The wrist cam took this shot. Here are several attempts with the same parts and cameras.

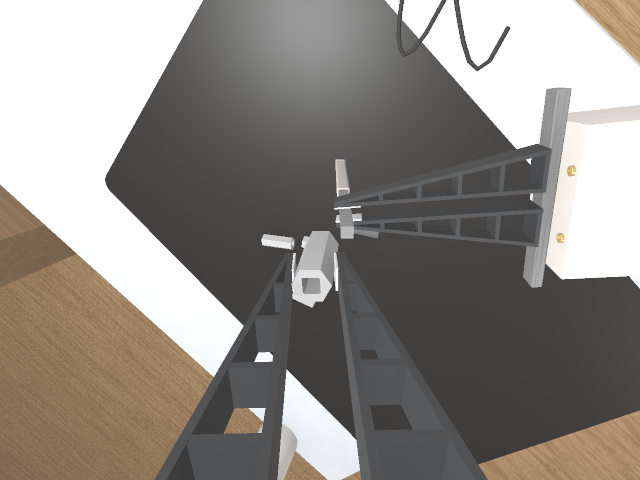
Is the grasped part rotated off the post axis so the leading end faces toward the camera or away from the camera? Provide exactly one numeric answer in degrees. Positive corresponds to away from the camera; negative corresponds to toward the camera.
0
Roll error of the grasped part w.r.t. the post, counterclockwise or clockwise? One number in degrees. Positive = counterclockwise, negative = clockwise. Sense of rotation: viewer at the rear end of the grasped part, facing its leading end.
3

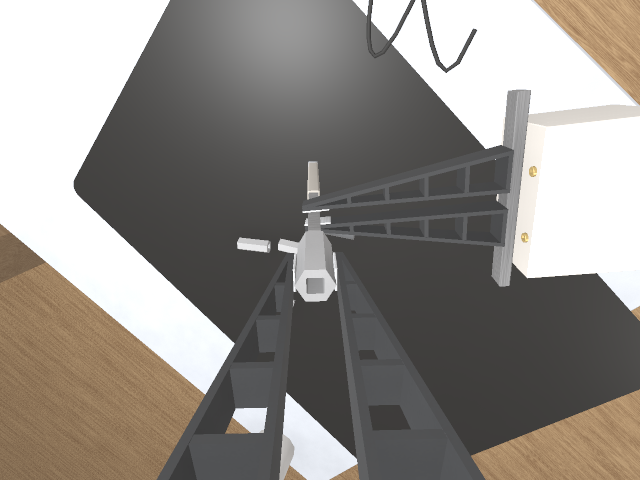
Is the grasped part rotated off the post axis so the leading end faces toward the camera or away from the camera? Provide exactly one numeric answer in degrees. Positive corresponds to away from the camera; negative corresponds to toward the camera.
0
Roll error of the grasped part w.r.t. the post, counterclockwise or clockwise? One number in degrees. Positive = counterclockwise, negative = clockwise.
0

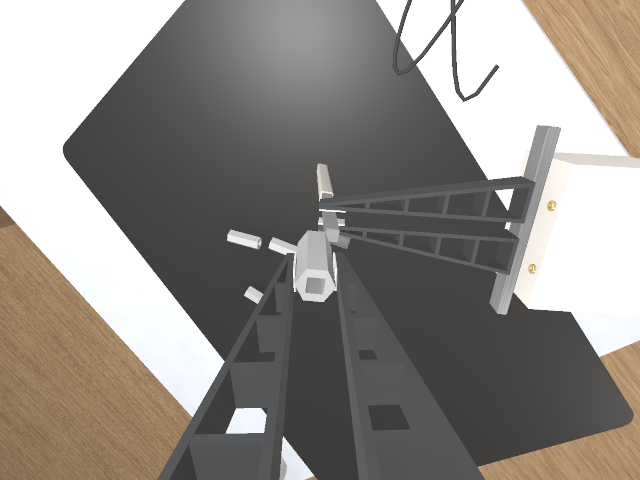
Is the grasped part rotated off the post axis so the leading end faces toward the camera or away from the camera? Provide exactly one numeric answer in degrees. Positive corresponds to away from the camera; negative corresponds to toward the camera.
-1
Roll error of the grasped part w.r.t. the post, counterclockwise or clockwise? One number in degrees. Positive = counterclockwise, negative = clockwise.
2

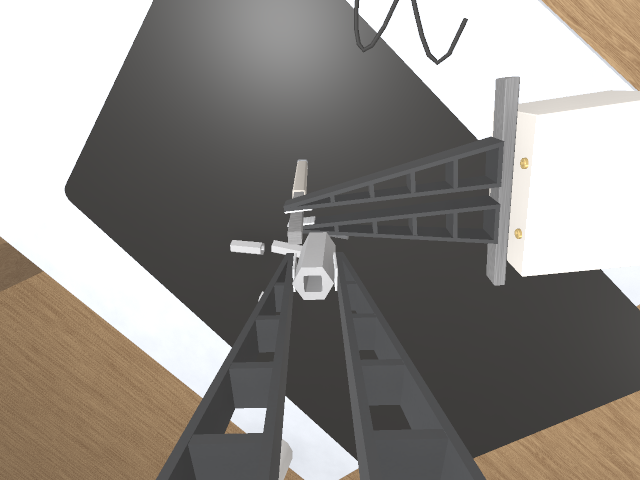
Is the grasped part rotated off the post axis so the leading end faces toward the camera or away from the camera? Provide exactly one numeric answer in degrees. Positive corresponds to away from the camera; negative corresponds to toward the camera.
2
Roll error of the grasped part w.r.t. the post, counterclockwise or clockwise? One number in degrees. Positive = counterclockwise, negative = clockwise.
1

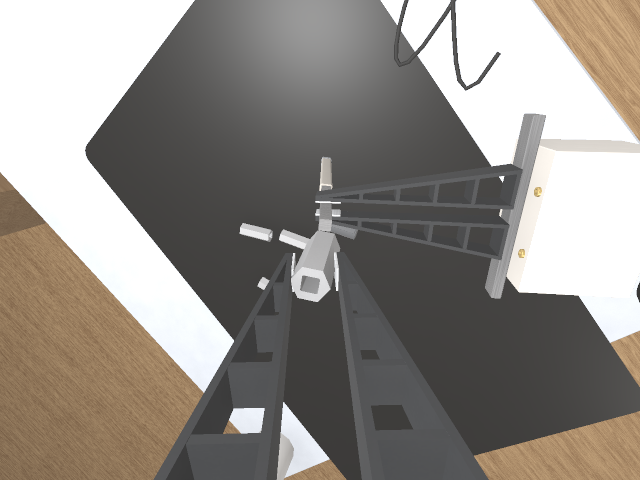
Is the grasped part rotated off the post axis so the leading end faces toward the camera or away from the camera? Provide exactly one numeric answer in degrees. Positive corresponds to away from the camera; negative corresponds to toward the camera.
1
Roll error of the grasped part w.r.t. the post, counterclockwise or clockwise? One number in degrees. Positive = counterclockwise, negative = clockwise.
-2

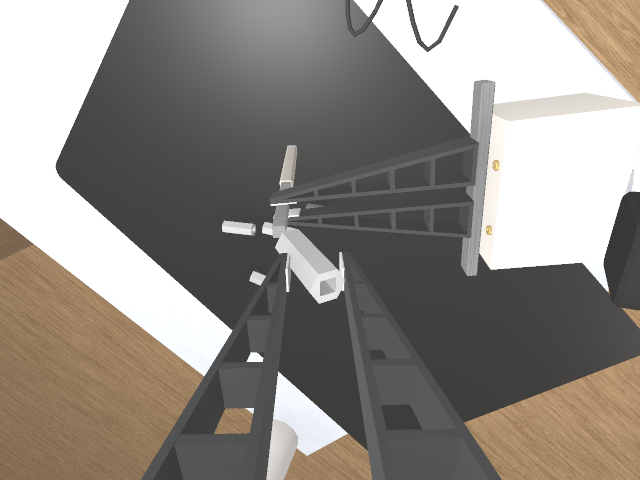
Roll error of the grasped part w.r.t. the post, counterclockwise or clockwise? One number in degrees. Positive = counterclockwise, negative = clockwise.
0

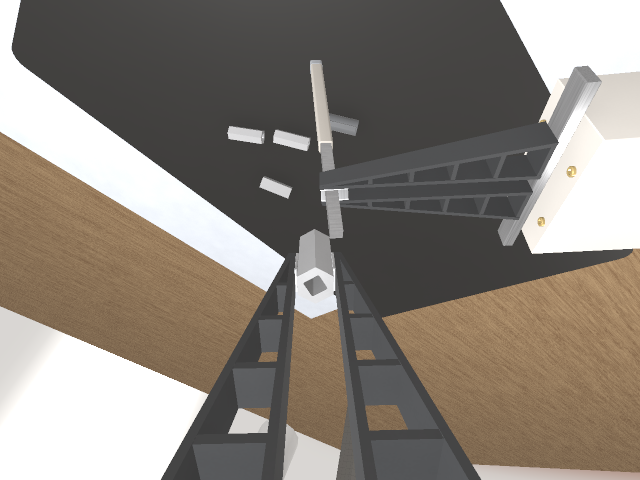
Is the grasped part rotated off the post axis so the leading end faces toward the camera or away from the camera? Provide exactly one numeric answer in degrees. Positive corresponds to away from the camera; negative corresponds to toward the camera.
29
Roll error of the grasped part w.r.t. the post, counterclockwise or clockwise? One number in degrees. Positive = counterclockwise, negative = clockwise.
29

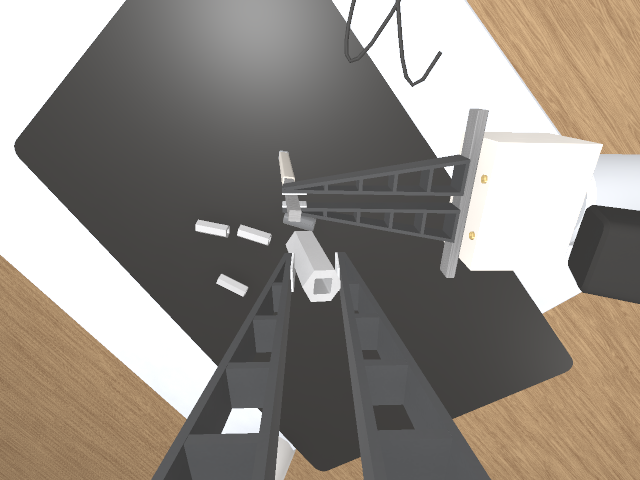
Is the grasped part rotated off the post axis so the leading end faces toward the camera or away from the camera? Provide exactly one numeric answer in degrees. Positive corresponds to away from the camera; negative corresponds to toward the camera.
-2
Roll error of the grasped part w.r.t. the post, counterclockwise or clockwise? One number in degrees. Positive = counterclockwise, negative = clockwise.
2
